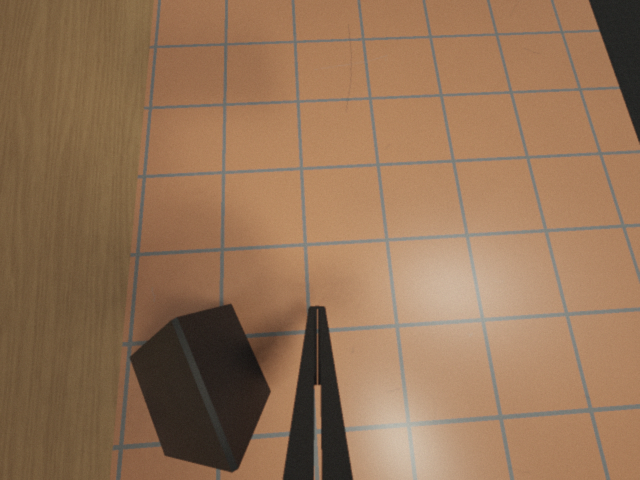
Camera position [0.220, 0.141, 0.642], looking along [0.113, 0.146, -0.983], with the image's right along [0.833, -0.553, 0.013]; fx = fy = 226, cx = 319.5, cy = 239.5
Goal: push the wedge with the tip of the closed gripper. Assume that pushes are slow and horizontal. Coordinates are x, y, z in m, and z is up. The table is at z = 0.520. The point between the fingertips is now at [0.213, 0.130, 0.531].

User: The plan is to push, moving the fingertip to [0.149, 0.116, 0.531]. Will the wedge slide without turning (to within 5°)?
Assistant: No
